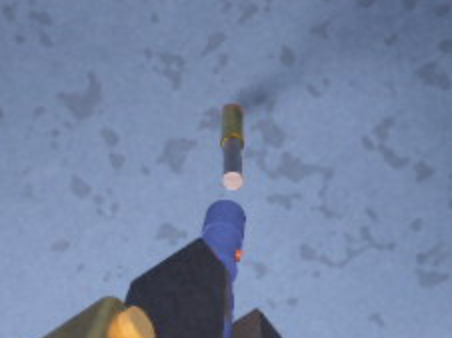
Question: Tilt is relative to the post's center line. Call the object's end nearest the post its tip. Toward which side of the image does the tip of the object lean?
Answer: Right
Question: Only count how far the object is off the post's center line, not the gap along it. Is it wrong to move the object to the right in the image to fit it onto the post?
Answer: No
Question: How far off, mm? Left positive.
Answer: 2 mm
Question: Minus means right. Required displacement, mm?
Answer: -2 mm
